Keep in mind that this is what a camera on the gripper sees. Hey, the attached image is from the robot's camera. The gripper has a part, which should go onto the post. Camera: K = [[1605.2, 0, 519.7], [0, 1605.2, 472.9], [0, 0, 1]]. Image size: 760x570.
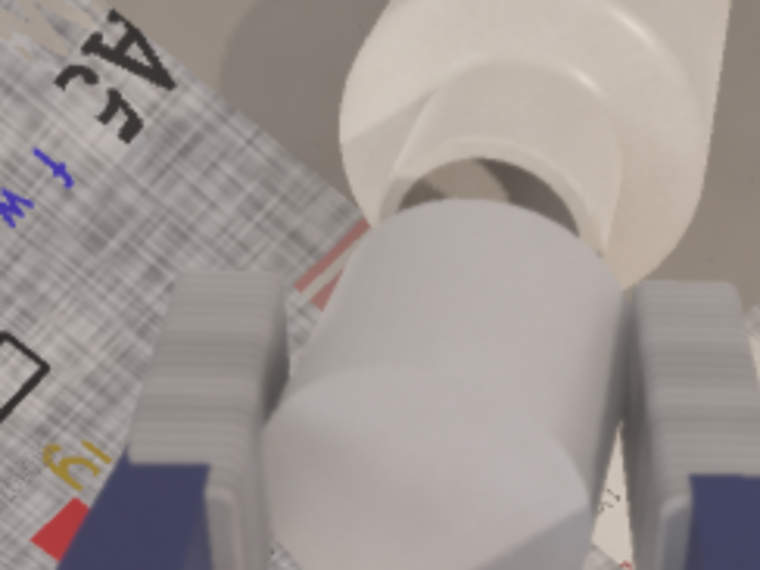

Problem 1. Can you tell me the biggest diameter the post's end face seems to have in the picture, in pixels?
223 px

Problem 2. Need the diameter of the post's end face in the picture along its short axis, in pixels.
193 px

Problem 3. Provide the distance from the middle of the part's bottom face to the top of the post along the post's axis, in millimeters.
16 mm

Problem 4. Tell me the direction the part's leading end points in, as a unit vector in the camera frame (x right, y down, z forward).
[0.19, -0.64, 0.74]

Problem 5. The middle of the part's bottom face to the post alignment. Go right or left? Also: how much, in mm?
left, 3 mm

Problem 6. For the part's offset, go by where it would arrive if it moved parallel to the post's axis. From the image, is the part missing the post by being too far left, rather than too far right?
No

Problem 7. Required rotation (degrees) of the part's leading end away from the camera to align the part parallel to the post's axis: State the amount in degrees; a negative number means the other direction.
4

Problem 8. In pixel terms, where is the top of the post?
(486, 245)

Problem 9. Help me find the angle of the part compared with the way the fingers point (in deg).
12 deg

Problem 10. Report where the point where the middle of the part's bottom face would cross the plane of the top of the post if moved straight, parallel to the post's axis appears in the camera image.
(514, 245)

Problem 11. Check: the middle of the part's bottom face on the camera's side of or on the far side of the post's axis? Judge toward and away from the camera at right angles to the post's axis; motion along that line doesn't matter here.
camera's side

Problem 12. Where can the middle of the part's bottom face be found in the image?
(485, 329)

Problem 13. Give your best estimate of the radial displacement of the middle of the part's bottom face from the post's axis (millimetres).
3 mm
